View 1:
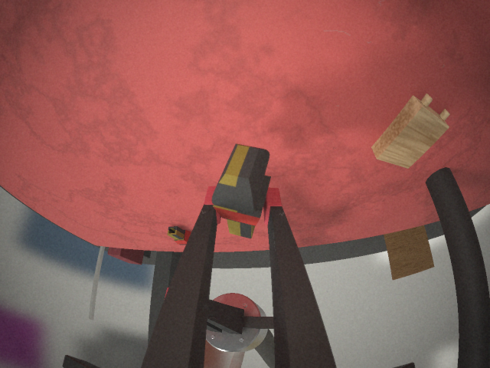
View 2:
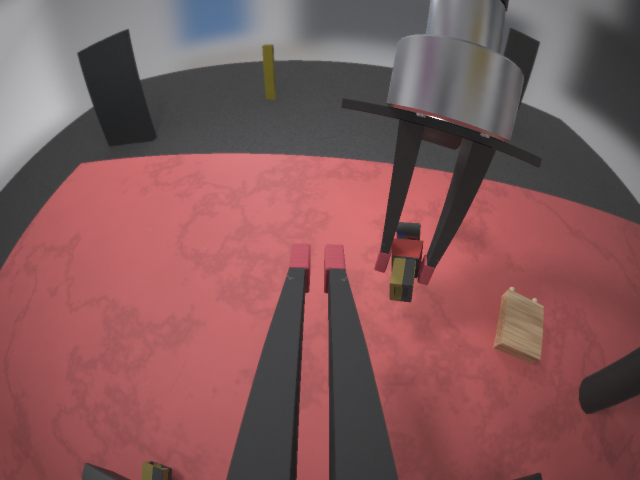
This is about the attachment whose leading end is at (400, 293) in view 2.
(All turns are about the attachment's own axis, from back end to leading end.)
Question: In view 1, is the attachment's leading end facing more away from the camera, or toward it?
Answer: Away
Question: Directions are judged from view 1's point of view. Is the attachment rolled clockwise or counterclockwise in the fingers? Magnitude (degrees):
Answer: Clockwise, 15°
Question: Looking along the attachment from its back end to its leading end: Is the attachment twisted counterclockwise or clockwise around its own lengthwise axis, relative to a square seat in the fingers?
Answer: Clockwise
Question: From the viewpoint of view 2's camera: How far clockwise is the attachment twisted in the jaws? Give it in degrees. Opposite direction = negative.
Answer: -15
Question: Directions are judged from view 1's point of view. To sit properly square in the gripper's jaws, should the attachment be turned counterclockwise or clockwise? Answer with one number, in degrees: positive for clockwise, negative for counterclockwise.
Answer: -15
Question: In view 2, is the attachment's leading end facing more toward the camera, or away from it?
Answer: Toward
